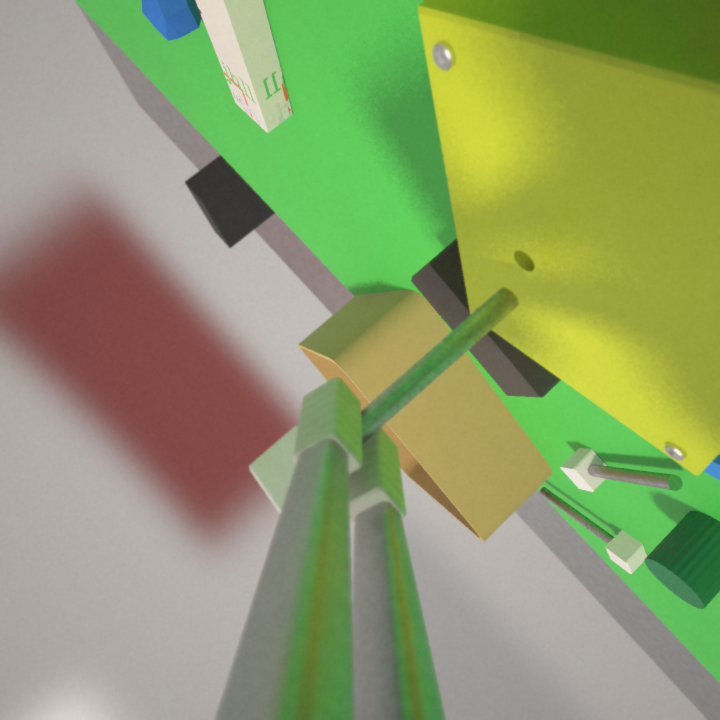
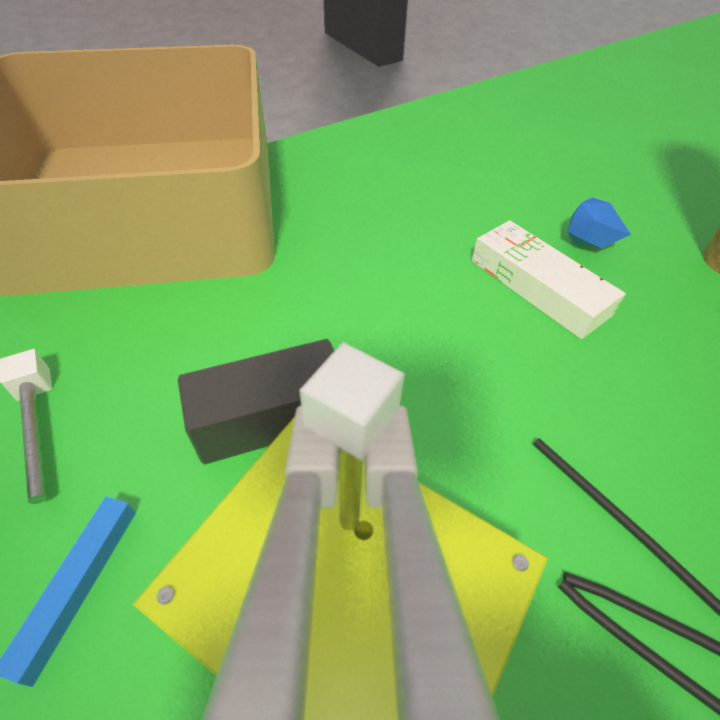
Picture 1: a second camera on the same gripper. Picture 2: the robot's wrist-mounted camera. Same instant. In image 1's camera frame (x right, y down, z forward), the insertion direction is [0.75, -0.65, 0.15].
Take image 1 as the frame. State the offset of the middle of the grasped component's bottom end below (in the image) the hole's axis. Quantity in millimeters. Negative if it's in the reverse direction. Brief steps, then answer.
Leading end at (509, 297), hole at (524, 261)
Gap along the axis ≈ 6.5 mm
Pushed straight in, it lands at (532, 276)
Its miss has a component of 16.9 px down in the image
Scale that way ≈ 5.17 px/mm
Offset = 16.9 / 5.17 = 3.3 mm
=> 3.3
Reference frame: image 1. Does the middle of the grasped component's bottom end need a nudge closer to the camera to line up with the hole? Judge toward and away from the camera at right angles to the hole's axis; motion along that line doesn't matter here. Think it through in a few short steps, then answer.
Image 1: leading end at (509, 297), hole at (524, 261)
Image 2: leading end at (349, 521), hole at (363, 530)
Let g be the gap along the axis, d the offset away from image 1's camera, and s the offset downward in image 1
s ≈ 3.3 mm
In image 1 it looks 6.4 mm out along the axis: 0.88 g + 0.48 d - 0.01 s = 6.4
In image 2 it looks 1.9 mm out along the axis: 0.34 g + 0.8 d - 0.5 s = 1.9
Solving: g = 6.4 mm, d = 1.7 mm
=> Yes
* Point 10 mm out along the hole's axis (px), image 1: (487, 293)
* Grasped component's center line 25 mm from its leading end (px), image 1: (414, 381)
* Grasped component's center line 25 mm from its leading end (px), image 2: (350, 474)
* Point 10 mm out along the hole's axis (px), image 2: (364, 515)
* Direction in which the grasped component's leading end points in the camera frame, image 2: [-0.03, 0.63, 0.78]
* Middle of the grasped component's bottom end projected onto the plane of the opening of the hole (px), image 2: (349, 530)
